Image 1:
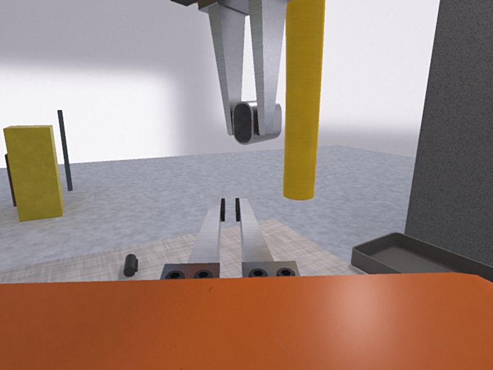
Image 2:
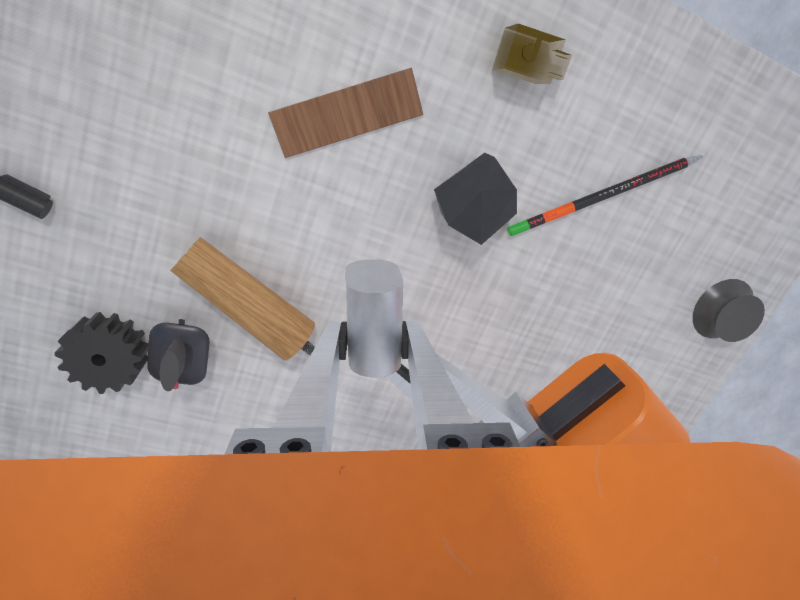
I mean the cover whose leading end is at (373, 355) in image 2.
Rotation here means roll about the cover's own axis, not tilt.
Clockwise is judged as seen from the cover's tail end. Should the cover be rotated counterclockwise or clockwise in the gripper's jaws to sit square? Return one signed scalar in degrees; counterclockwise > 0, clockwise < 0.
-5

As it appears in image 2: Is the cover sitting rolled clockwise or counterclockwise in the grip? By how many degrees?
5 deg counterclockwise

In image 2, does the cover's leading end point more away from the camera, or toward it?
away

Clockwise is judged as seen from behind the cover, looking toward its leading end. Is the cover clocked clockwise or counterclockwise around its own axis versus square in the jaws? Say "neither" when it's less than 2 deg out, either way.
counterclockwise

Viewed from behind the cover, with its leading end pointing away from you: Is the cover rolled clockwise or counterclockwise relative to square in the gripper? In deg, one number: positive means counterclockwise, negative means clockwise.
+5
